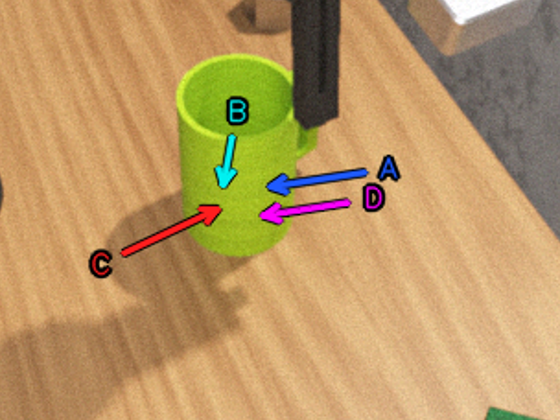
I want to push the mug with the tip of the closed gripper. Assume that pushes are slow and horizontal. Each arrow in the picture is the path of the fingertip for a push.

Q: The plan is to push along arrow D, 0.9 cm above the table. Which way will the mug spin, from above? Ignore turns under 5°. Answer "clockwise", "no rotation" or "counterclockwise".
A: clockwise
